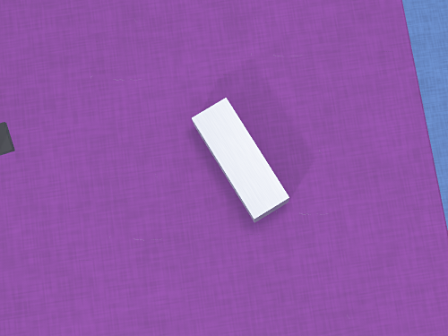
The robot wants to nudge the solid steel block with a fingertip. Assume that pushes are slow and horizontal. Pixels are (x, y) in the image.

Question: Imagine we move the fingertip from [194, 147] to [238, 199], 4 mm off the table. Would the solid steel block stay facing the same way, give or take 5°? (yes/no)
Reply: yes
